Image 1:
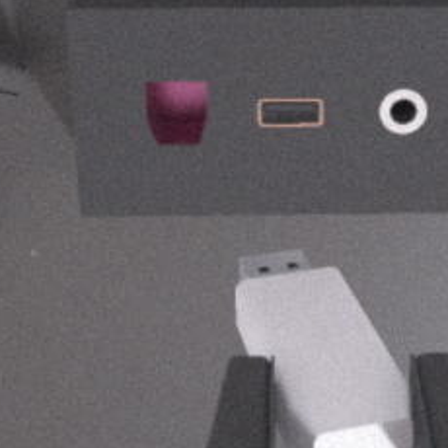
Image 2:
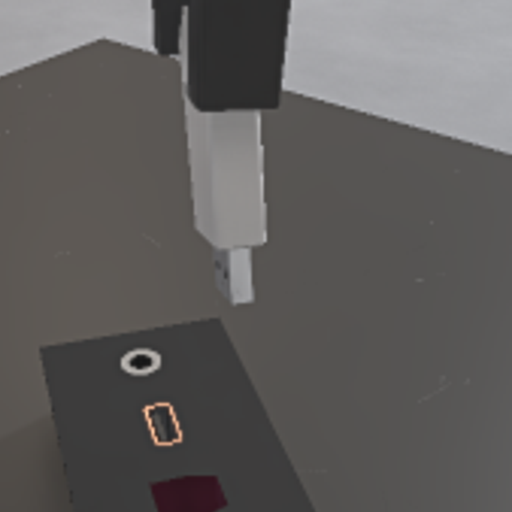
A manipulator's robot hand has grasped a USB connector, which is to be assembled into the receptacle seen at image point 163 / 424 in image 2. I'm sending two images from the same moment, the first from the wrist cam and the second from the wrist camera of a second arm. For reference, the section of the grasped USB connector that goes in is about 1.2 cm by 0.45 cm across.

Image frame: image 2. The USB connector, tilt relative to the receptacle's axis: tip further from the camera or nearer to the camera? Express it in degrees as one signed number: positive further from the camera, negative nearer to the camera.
-15
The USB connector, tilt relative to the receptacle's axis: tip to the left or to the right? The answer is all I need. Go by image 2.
right
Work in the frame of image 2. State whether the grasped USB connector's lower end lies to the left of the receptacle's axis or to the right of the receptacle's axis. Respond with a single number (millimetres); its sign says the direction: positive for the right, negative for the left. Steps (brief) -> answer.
Tip at [234, 294], receptacle at [163, 424]
Gap along the axis ≈ 35.2 mm
Pushed straight in, it lands at [235, 421]
Its miss has a component of 72.3 px to the right
Scale that way ≈ 4.36 px/mm
Offset = 72.3 / 4.36 = 16.6 mm
Final answer: 16.6
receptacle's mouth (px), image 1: [290, 112]
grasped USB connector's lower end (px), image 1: [270, 263]
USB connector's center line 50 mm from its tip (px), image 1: [357, 435]
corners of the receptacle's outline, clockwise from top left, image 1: [260, 101], [320, 100], [320, 123], [260, 124]
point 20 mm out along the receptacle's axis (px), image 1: [291, 150]
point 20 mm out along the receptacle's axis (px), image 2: [157, 355]
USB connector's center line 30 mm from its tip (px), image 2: [223, 142]
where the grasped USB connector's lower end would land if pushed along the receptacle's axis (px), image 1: [272, 182]
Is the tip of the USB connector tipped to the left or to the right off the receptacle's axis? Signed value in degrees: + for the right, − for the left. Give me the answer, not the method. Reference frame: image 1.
-15
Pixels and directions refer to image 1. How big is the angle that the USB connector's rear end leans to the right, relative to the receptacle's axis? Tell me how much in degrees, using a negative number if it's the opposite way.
15
